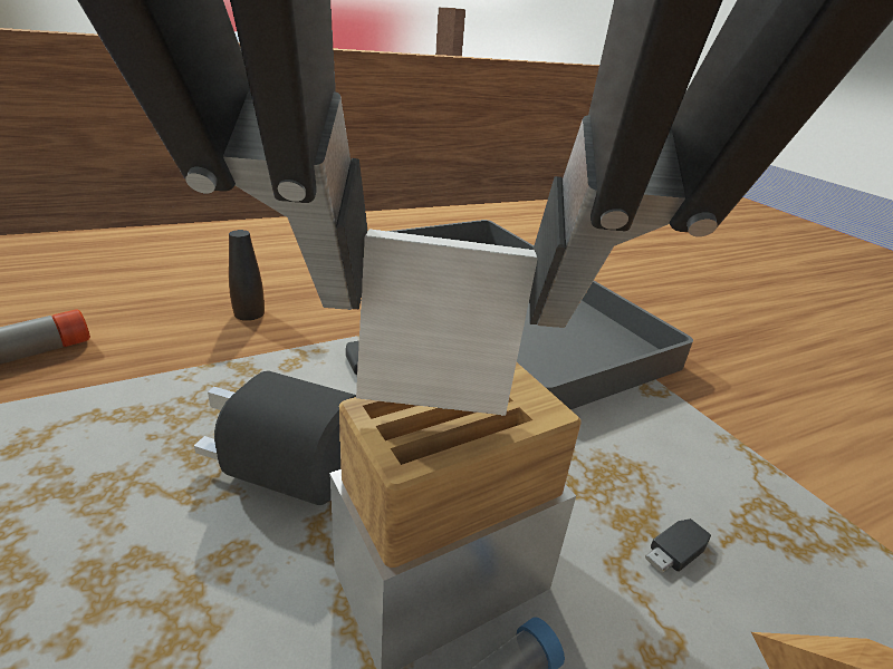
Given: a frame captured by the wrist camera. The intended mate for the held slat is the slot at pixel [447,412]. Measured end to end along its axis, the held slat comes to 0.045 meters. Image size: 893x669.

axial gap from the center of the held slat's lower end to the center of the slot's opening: 5.6 mm
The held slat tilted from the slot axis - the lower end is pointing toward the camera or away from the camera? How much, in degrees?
toward, 4°
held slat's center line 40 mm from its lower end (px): x=449, y=262
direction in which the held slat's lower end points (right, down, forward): [-0.13, 0.89, 0.44]
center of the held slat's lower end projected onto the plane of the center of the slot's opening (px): x=430, y=417
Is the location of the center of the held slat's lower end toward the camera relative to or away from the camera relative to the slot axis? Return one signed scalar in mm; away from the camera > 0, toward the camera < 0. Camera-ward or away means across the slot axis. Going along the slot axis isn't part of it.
-2.7
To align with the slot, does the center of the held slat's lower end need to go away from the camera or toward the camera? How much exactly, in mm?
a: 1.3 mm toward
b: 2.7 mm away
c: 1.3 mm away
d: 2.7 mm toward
b
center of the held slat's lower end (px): x=431, y=401
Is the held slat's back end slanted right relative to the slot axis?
yes
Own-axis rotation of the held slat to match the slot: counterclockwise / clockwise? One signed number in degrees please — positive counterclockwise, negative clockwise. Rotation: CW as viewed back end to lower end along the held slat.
+31
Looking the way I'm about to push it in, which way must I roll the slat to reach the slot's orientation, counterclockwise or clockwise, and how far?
Counterclockwise, 31°.
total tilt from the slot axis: 5°
